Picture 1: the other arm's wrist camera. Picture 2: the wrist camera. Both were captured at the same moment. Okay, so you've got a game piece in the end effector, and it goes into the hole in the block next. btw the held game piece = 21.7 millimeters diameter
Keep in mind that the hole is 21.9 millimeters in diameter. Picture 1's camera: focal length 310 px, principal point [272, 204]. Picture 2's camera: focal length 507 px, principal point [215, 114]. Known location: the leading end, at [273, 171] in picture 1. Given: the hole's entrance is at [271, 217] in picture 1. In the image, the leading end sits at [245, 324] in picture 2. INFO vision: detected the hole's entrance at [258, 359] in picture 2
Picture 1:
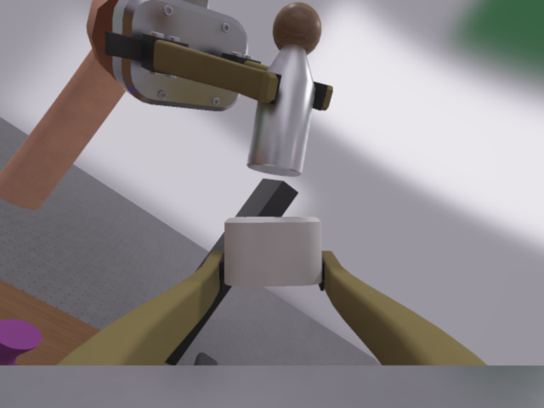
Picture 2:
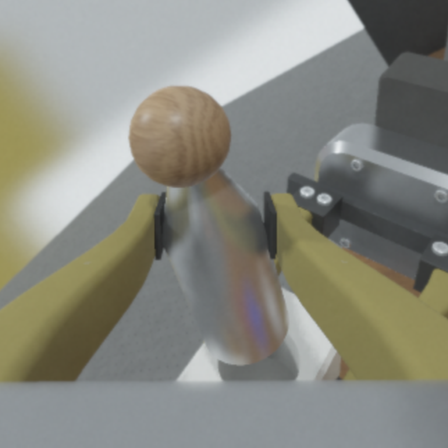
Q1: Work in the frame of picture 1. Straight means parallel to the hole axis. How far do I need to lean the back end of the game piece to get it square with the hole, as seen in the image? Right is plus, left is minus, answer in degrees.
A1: -10°
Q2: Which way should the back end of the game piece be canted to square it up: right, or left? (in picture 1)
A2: It should be canted left.
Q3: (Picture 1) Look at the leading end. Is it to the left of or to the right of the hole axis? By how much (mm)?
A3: Right, 1 mm
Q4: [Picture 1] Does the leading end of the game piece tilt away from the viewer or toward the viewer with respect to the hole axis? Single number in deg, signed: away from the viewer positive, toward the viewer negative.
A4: -1
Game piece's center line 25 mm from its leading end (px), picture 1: [284, 108]
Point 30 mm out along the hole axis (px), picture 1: [270, 138]
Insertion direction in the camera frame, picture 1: [0.01, 1.00, -0.03]
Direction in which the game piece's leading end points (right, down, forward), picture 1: [-0.16, 0.99, -0.05]
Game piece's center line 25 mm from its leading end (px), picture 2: [220, 252]
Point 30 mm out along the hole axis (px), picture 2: [250, 291]
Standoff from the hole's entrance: 18 mm
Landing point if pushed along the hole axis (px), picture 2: [250, 362]
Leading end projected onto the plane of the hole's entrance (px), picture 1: [274, 217]
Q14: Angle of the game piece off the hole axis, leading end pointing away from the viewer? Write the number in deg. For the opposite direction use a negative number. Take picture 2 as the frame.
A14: -6
